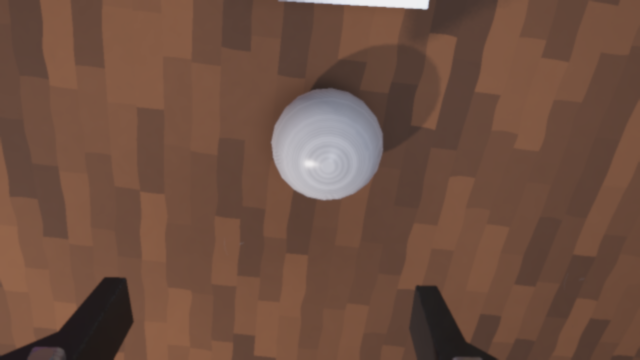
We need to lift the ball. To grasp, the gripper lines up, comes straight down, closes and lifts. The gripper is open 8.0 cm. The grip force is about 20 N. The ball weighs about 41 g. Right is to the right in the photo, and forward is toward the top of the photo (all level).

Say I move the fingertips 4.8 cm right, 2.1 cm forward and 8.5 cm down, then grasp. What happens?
A finger hits the ball on the way in.

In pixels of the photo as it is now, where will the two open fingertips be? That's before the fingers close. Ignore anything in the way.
(306, 133) and (489, 139)
